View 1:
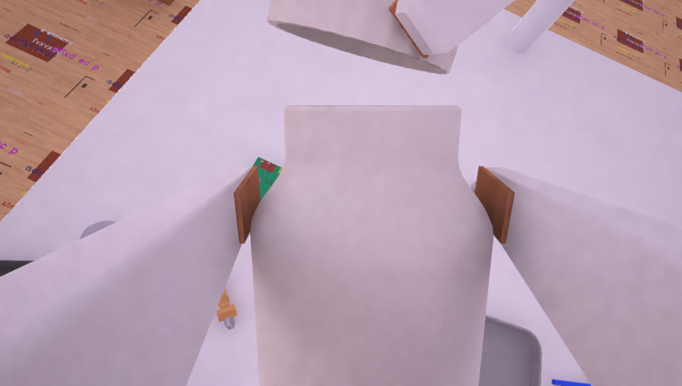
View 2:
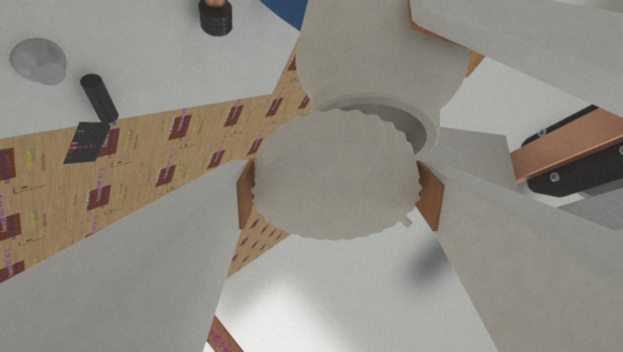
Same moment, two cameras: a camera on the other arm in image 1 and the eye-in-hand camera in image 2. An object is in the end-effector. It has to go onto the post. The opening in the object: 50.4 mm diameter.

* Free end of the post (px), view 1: (371, 105)
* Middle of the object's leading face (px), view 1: (358, 49)
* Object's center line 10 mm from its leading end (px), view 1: (368, 14)
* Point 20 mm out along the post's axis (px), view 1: (372, 29)
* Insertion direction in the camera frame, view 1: [0.00, 0.97, 0.24]
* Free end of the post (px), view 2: (370, 137)
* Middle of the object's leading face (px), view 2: (334, 169)
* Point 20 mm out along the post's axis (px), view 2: (366, 185)
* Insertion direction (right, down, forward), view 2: [0.16, -0.89, 0.44]
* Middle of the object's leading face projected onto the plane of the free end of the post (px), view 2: (339, 132)
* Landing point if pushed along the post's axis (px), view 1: (358, 105)
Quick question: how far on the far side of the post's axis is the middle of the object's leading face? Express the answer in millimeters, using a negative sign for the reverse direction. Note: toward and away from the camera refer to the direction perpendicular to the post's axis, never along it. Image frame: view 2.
-2
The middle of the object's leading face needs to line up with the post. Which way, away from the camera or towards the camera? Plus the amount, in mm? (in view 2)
2 mm away
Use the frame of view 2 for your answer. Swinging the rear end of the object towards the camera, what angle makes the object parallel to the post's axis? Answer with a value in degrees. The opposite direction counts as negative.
-12
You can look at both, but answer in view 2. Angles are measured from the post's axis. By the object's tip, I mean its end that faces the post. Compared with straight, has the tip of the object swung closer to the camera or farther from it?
farther
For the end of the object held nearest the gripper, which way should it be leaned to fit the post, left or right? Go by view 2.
left
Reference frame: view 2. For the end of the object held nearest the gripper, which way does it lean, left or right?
right
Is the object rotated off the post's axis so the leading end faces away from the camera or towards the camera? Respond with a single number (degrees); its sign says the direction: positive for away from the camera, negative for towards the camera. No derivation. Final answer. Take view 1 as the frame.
3
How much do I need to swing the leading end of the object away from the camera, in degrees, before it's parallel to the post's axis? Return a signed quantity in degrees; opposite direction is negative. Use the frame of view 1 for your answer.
-3
